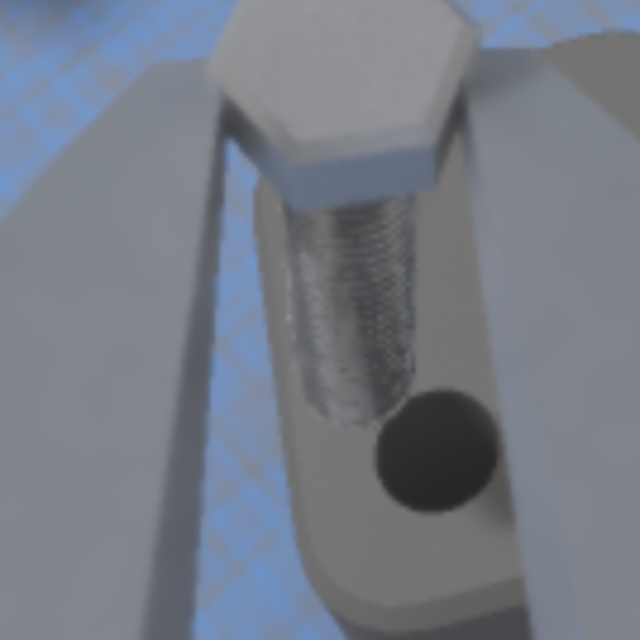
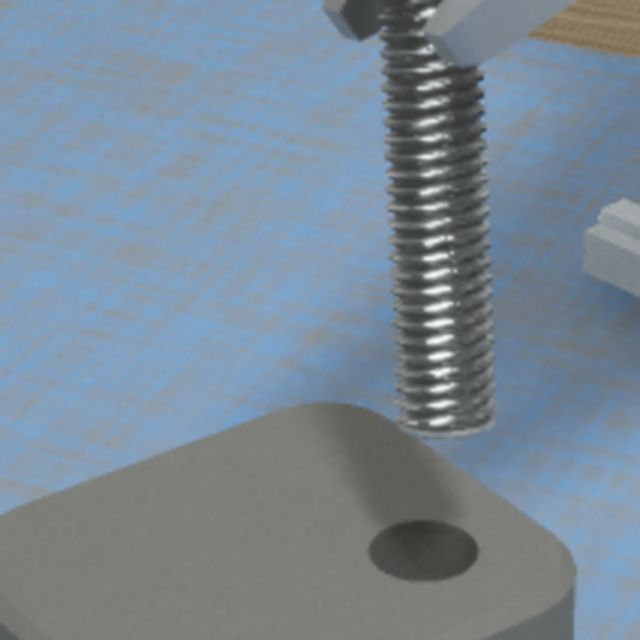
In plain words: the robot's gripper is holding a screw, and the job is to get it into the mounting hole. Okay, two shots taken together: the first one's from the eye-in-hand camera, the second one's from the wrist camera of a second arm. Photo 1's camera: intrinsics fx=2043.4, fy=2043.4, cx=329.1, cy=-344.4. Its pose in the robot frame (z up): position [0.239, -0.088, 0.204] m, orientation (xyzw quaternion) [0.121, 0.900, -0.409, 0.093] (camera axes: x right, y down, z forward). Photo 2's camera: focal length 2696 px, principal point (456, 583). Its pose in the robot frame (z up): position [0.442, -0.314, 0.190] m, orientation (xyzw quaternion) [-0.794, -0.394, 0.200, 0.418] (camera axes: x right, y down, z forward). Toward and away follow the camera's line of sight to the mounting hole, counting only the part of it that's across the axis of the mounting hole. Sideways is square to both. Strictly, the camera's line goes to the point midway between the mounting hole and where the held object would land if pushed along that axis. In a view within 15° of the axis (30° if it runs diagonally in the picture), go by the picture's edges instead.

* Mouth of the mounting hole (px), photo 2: (423, 550)
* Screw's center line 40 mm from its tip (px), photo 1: (346, 118)
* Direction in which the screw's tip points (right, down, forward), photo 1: [0.02, 0.68, 0.73]
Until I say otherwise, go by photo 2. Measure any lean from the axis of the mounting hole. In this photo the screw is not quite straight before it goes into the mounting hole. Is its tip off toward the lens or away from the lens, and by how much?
Toward the lens, 15°
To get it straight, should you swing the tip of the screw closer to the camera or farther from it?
farther
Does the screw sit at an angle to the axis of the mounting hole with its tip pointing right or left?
Right
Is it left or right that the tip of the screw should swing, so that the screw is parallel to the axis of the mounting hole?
Left
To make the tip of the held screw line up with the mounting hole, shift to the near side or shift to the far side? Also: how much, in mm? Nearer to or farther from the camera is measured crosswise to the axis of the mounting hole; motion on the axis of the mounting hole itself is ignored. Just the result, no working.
Far side, 2.2 mm
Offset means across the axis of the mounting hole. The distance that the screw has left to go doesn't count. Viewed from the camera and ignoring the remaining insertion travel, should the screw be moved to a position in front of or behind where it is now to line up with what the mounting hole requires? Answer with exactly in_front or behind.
behind
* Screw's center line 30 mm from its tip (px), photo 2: (434, 118)
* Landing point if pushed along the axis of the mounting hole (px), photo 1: (403, 463)
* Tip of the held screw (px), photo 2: (447, 425)
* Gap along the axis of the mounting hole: 16.2 mm
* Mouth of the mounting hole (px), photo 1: (436, 450)
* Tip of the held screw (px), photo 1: (355, 373)
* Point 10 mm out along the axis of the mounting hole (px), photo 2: (424, 467)
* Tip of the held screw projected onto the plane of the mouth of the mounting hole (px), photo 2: (445, 563)
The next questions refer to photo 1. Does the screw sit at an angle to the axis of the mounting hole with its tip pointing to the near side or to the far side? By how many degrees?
Far side, 10°
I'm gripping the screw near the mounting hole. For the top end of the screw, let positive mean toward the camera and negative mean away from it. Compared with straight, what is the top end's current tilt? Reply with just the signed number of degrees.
10
